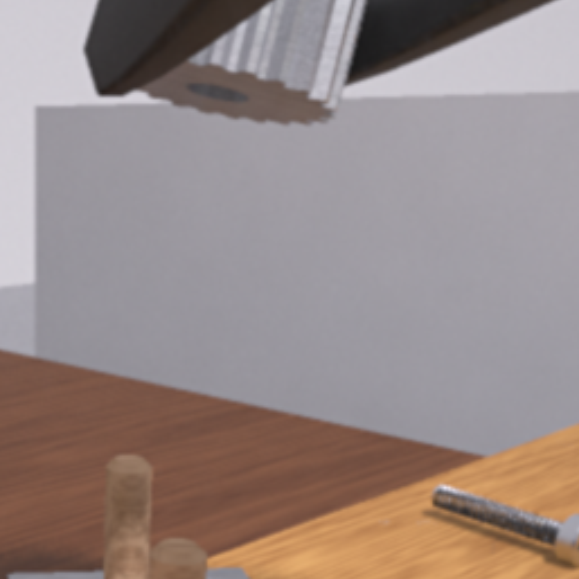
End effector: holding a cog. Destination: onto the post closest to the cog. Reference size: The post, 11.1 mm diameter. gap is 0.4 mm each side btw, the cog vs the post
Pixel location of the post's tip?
[178, 544]
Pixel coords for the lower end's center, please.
[217, 92]
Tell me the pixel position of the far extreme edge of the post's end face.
[179, 538]
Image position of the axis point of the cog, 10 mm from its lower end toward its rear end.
[230, 36]
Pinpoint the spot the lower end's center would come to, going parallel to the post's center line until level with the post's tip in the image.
[198, 526]
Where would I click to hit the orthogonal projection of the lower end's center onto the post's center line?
[195, 90]
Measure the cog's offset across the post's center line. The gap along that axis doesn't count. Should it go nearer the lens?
Yes
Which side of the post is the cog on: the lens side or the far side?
the far side
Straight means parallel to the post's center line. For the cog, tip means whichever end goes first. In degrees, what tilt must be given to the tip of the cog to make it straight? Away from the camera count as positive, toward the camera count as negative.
+10°
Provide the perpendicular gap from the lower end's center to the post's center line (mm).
12 mm
